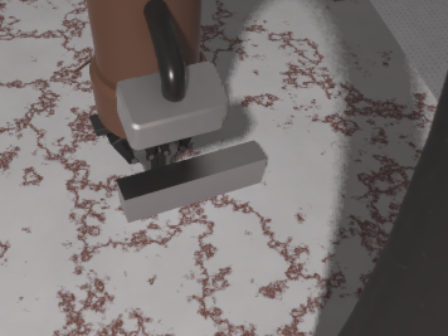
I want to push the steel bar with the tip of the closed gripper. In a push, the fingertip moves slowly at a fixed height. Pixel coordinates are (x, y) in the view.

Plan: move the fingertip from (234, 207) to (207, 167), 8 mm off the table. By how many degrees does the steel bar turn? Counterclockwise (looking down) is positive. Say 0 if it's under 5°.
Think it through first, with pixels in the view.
In the view, it goes mostly up.
The center of mass is at (192, 181). Projected to the push's height, it's at (191, 186).
The push's line passes right of the center of mass.
Pushing up, right of the center of mass, turns it counterclockwise.
Answer: 32
